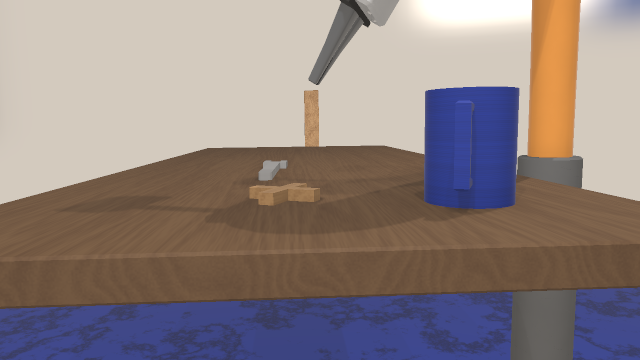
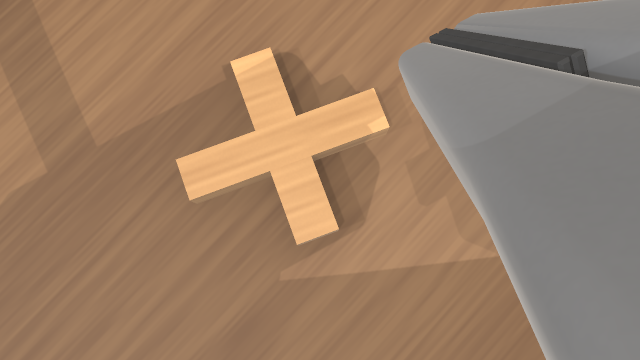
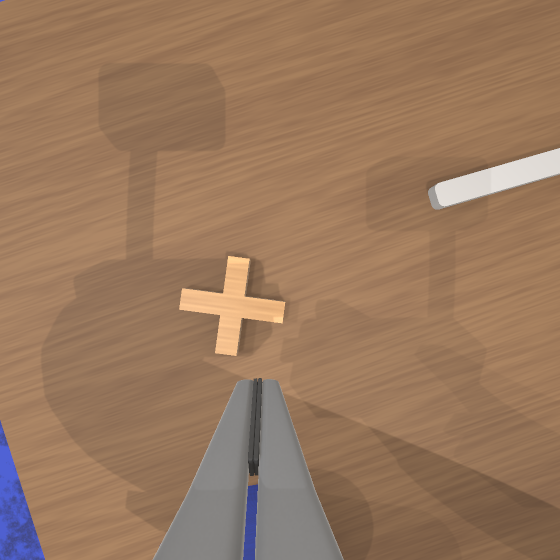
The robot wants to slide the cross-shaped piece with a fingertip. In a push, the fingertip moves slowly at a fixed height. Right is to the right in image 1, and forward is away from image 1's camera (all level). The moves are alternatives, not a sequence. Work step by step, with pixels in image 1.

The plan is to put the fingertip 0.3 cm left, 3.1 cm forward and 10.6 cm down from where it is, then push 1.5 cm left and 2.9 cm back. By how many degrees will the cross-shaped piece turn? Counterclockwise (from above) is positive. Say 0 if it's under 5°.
Center of mass: (284, 193)
Path: (312, 185) to (296, 189)
Looking along the push, its line passes 0.1 cm left of the center of mass.
That leaves almost no lever to turn it.
Answer: 0

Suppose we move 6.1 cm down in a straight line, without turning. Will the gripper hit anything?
Path of the gripper's tip: (313, 82) to (314, 145)
Height above the table: 11.3 cm to 5.2 cm
Nothing is in the way.
Answer: No

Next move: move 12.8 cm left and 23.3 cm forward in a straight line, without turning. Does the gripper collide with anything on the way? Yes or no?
Path of the gripper's tip: (313, 82) to (228, 97)
Height above the table: 11.3 cm to 11.3 cm
Nothing is in the way.
Answer: No

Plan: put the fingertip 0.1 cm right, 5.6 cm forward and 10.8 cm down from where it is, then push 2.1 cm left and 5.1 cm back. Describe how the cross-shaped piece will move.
Center of mass: (284, 193)
Path: (316, 184) to (294, 190)
The line of the push goes through the center of mass.
That leaves almost no lever to turn it.
Answer: It slides along with almost no turn.

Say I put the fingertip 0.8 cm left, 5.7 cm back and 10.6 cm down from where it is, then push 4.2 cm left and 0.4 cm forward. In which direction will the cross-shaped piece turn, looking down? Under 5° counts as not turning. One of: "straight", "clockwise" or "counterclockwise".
Center of mass: (284, 193)
Path: (305, 197) to (258, 197)
Looking along the push, its line passes 3.7 cm left of the center of mass.
Pushing on the left turns it clockwise.
Answer: clockwise

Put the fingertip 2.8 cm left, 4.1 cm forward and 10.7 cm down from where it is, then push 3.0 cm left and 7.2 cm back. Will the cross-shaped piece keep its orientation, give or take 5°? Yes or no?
Center of mass: (284, 193)
Path: (289, 185) to (252, 196)
Looking along the push, its line passes 2.1 cm right of the center of mass.
Pushing on the right turns it counterclockwise.
Answer: No
